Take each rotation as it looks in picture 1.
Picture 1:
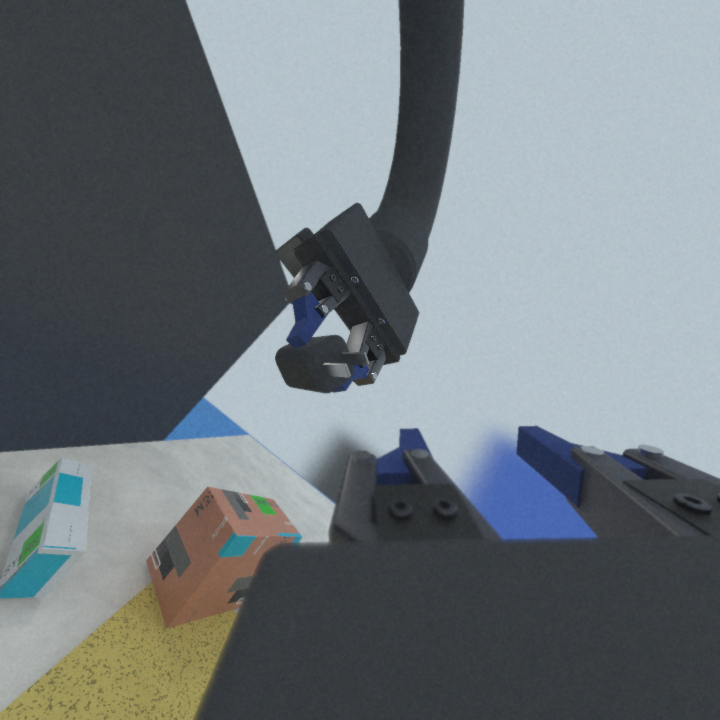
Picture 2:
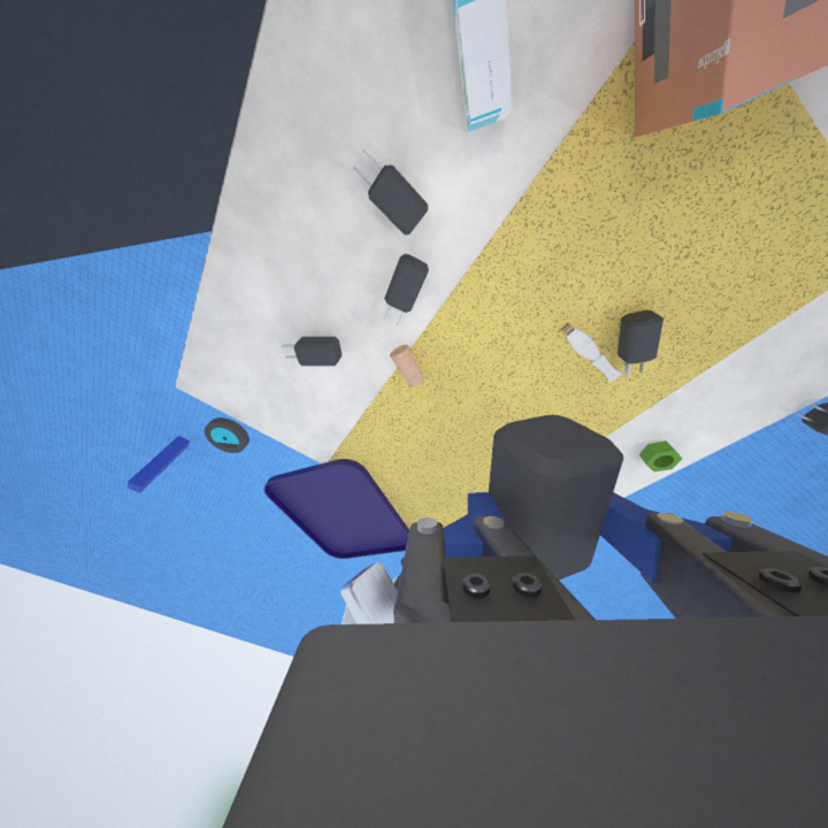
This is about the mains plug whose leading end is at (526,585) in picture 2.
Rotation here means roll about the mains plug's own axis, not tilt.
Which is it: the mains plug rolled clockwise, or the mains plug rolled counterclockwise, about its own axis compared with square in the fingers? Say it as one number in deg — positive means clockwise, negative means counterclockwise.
20
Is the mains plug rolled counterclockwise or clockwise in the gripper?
clockwise
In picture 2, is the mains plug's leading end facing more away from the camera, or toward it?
away
